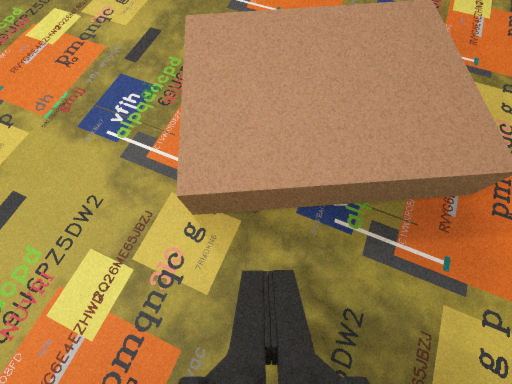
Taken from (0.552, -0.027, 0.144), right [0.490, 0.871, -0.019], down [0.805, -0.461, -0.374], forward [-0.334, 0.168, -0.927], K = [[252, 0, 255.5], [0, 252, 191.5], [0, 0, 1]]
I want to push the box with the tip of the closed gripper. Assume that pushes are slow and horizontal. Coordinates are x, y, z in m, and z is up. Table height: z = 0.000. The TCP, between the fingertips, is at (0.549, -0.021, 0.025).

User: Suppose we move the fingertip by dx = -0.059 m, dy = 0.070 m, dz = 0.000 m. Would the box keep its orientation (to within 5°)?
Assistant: Yes
